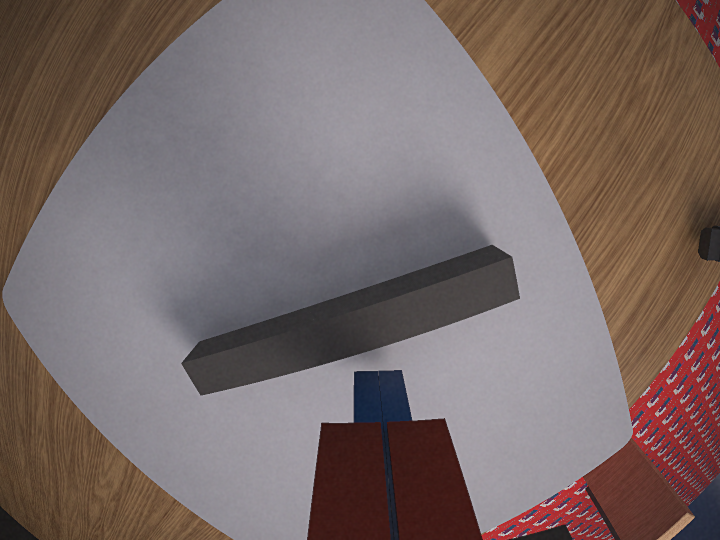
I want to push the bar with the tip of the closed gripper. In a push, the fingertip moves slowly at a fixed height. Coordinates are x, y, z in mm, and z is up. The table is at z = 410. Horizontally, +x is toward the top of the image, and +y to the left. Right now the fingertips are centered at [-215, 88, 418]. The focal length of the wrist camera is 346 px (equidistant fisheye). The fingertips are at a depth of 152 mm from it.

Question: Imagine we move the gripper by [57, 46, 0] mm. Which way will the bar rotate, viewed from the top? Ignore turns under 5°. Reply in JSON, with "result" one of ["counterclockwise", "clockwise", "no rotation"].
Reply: {"result": "clockwise"}
